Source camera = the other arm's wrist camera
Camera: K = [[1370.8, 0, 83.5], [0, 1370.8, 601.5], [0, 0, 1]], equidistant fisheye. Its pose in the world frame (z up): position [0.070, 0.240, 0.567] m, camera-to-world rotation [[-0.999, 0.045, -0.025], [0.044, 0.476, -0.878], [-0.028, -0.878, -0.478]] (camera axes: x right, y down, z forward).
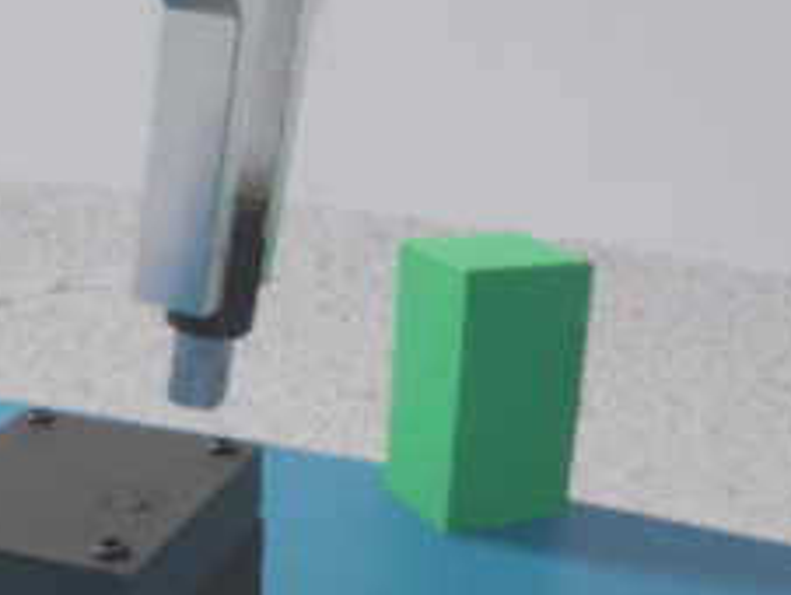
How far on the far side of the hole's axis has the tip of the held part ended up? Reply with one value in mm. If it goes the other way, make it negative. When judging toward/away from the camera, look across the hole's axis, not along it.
-2

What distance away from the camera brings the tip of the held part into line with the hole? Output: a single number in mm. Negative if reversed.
2

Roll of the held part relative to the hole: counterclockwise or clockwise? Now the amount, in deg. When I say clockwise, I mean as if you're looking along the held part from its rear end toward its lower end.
Hard to tell from this view: probably between 23° clockwise and 8° counterclockwise. I'd look again from closer, or from another side.

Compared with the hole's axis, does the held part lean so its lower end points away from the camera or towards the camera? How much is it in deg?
Towards, 2°

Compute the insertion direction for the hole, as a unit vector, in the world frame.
[0.00, 0.00, -1.00]

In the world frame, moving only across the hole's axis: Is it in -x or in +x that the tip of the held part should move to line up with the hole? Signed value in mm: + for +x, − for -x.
10

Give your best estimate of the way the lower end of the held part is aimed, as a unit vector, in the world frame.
[0.15, 0.03, -0.99]
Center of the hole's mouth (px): [131, 499]
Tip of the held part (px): [197, 401]
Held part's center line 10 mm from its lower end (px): [206, 340]
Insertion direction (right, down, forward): [0.03, 0.88, 0.48]
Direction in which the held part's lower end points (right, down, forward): [-0.12, 0.89, 0.44]
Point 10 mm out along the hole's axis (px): [130, 442]
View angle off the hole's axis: 66°
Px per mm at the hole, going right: 6.2

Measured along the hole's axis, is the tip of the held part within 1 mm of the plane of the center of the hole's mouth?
No
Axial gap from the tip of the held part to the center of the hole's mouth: 17 mm
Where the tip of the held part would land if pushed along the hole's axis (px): [196, 503]
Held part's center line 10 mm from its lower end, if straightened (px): [197, 340]
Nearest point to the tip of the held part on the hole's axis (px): [130, 398]
